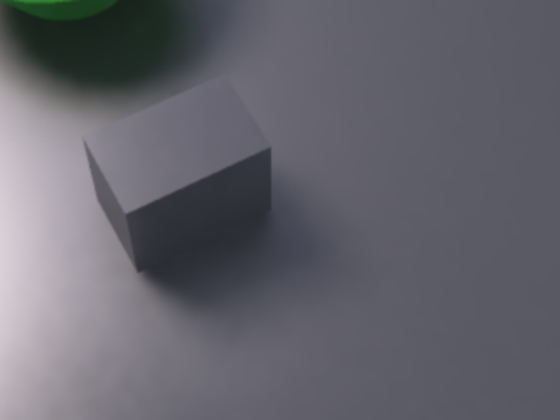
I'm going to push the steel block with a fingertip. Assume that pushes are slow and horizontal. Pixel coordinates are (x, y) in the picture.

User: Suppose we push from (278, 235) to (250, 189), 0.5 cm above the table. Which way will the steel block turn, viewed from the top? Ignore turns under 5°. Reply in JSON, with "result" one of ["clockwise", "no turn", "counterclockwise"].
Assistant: {"result": "counterclockwise"}
